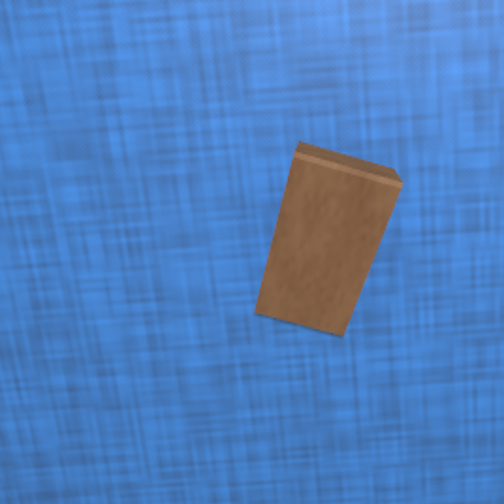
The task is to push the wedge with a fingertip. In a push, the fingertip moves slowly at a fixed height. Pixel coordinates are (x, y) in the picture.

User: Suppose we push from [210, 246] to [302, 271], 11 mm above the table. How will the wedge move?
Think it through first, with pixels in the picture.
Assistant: In the picture, it goes mostly right.
The center of mass is at [329, 223].
The push's line passes below the center of mass.
Pushing right, below the center of mass, turns it counterclockwise.
Answer: It slides, and turns counterclockwise by about 25° (seen from above).
